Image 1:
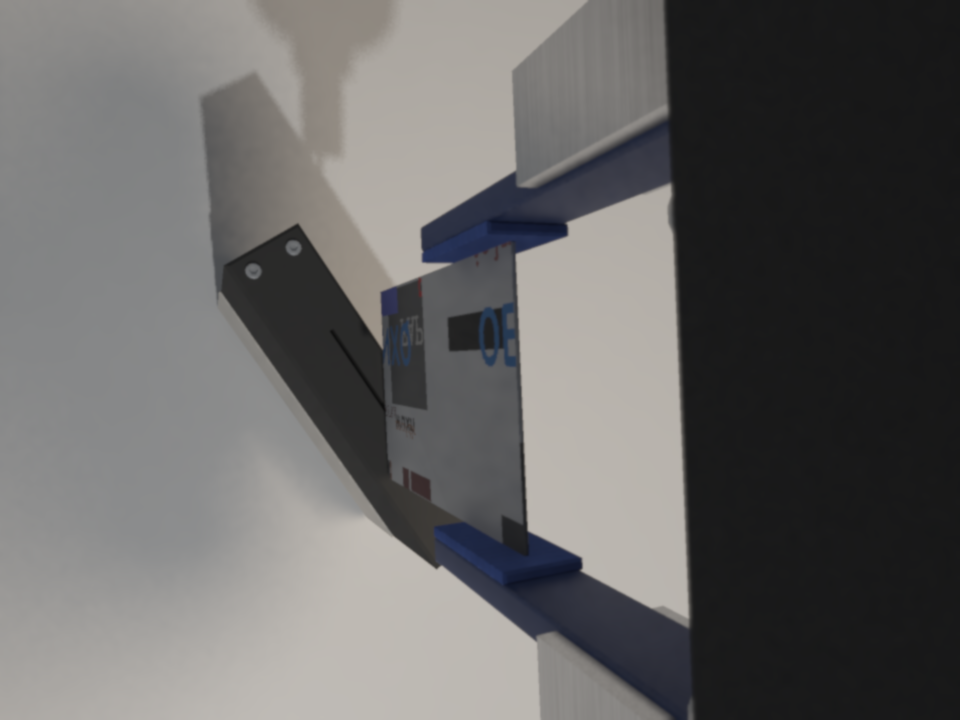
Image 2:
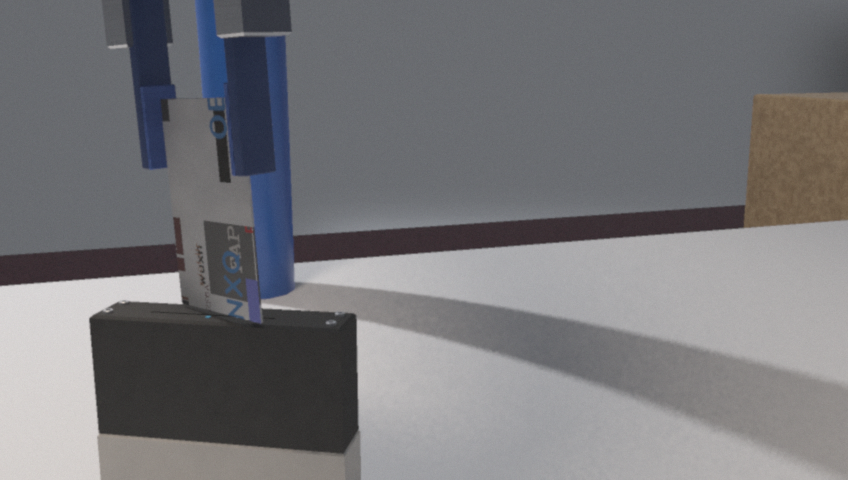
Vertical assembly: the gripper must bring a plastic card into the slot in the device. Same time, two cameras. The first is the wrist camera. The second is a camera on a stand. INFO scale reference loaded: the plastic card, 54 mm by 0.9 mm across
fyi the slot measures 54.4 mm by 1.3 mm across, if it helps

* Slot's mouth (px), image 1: (384, 407)
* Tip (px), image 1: (385, 385)
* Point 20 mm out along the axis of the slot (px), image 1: (402, 408)
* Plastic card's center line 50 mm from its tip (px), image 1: (446, 391)
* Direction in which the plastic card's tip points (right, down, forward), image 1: [-0.40, 0.01, 0.92]
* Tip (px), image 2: (220, 312)
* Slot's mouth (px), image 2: (211, 315)
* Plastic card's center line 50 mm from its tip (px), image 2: (208, 190)
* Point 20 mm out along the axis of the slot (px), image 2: (209, 267)
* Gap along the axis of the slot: 2 mm
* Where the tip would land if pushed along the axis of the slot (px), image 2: (220, 318)
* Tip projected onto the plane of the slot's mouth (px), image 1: (383, 385)
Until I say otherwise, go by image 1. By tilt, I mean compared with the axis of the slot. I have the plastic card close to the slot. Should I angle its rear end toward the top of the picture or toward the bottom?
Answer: Top
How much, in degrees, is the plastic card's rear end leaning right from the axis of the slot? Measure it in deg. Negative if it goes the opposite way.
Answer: +1
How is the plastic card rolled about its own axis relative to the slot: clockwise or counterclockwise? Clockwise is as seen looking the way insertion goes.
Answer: Clockwise
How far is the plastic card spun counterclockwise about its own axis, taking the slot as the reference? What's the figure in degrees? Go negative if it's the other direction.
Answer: -31
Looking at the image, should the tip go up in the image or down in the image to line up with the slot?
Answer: Down
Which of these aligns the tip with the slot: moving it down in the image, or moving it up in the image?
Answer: Down
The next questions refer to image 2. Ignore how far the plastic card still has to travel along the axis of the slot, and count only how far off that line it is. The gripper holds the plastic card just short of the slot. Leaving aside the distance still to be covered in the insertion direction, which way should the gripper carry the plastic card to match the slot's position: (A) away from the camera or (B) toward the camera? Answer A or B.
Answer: A
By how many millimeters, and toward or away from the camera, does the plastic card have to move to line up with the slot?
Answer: 6 mm away from the camera.
